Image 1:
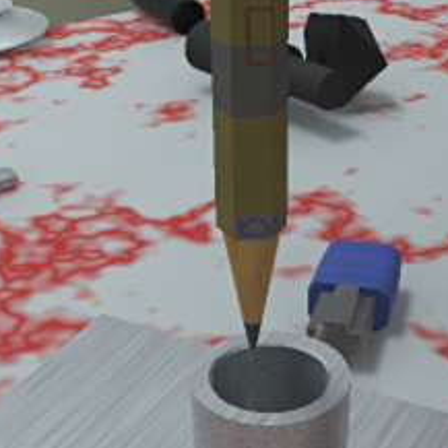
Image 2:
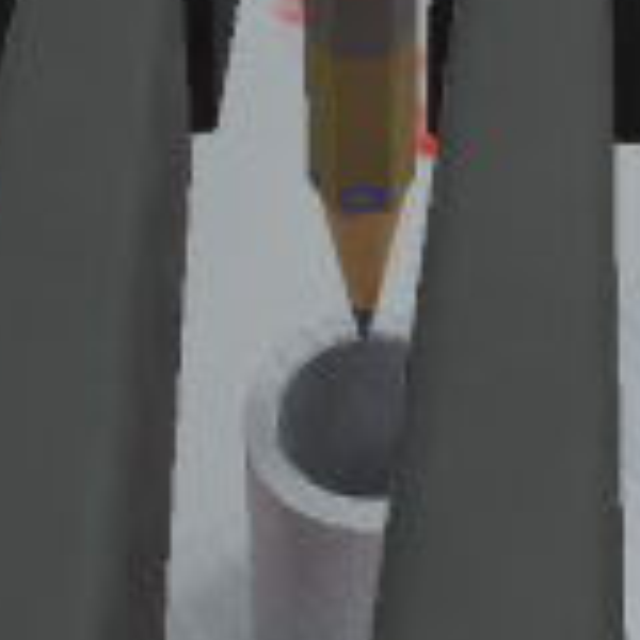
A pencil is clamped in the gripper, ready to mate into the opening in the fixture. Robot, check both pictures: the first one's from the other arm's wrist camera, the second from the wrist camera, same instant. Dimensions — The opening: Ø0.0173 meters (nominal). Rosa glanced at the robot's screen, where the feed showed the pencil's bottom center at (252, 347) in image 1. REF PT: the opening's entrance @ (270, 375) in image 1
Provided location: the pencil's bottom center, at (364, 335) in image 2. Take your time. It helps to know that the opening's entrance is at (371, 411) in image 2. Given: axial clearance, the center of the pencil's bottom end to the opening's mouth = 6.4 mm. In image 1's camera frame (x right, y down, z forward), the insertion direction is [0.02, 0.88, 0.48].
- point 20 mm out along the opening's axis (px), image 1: (268, 256)
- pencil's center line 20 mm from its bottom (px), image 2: (362, 175)
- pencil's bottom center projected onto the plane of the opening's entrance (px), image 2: (363, 382)
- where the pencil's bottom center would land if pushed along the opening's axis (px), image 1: (253, 384)
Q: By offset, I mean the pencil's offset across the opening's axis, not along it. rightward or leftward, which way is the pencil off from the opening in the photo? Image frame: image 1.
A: leftward
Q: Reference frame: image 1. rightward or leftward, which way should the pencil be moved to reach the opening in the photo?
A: rightward
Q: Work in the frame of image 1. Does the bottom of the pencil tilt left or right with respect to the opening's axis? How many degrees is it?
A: 1° left
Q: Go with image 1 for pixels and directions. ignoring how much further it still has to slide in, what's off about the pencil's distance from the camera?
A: it's too close
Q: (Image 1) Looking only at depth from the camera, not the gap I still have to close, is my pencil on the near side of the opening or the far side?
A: It's on the near side.
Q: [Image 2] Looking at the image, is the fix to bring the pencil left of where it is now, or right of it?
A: The fix is to bring it right.
